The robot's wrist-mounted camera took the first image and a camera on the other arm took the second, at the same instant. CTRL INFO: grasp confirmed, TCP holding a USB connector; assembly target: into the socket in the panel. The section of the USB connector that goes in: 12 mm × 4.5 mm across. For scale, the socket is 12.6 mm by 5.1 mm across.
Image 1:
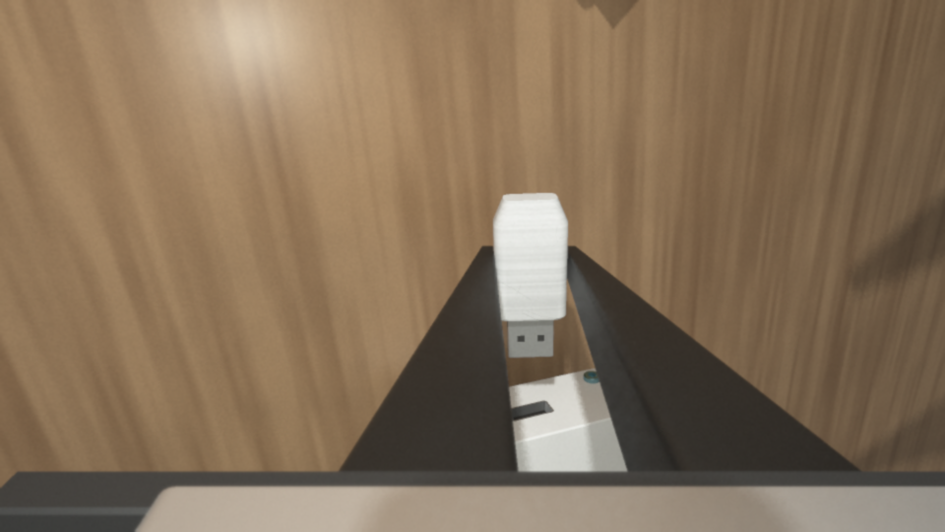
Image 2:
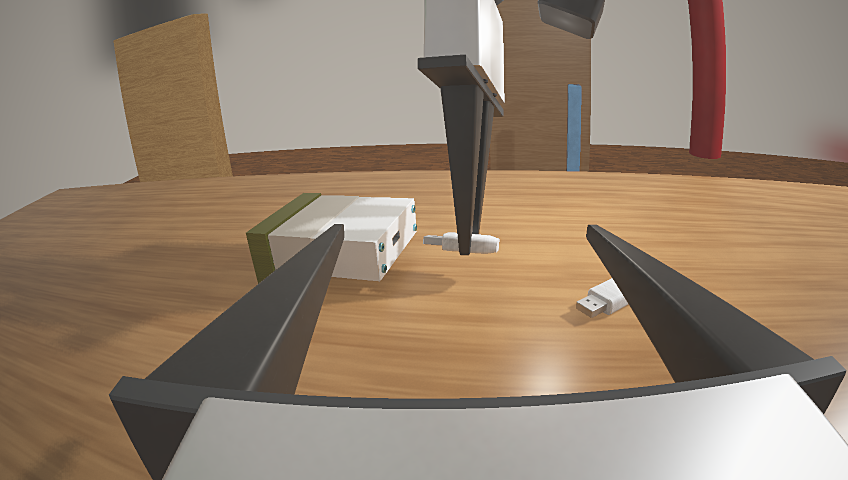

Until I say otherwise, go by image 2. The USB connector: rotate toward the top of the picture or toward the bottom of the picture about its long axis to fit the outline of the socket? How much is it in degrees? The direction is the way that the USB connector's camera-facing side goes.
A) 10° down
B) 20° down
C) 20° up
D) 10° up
B
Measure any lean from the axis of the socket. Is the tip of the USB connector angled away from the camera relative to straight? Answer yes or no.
no
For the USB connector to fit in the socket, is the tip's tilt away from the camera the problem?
No
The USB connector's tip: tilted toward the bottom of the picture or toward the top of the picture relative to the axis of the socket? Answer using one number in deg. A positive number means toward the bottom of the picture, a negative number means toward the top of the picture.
-1
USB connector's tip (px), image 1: [530, 353]
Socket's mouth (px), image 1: [529, 410]
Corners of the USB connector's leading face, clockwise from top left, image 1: [507, 350], [551, 348], [553, 356], [508, 358]
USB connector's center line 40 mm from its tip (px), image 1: [530, 209]
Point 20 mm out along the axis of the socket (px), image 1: [531, 349]
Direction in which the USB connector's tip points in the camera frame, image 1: [0.04, 0.94, 0.35]
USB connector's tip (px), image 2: [425, 239]
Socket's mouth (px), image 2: [396, 237]
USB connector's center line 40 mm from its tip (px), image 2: [492, 244]
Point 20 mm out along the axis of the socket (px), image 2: [427, 239]
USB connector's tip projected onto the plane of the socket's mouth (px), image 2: [396, 237]
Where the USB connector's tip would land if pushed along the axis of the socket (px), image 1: [528, 410]
